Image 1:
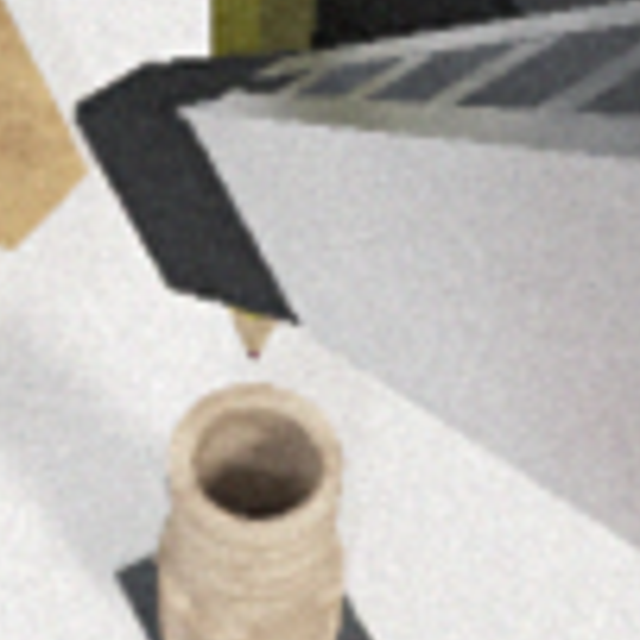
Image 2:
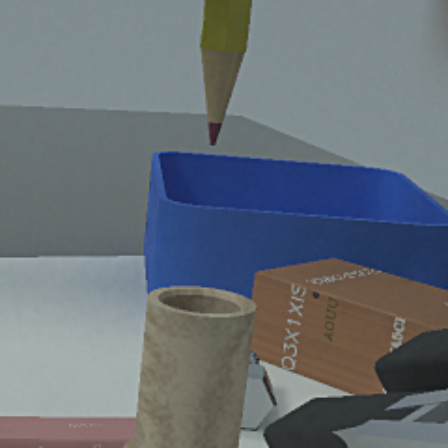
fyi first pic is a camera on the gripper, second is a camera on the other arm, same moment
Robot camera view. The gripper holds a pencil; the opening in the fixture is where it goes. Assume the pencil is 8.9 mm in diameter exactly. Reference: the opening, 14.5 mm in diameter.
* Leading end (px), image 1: (253, 358)
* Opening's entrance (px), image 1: (255, 458)
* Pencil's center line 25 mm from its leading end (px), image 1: (256, 233)
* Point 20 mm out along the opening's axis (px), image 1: (258, 379)
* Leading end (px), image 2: (212, 145)
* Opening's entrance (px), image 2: (201, 301)
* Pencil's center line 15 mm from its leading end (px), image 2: (222, 56)
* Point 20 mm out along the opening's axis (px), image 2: (214, 191)
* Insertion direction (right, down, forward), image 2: [-0.08, 0.92, 0.38]
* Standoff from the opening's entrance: 27.8 mm
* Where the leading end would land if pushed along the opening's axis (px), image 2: (196, 298)
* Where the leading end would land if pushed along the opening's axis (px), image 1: (249, 470)
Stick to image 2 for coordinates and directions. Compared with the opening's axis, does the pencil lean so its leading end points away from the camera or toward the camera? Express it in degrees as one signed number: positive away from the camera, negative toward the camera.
-0.6
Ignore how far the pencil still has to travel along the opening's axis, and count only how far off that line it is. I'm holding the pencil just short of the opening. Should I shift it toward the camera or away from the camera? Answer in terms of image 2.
I should shift it toward the camera.
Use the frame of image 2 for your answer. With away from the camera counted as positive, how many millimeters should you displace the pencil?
-1.2 mm
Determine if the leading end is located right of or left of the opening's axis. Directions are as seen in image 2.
Left
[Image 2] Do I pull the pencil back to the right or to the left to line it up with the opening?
right
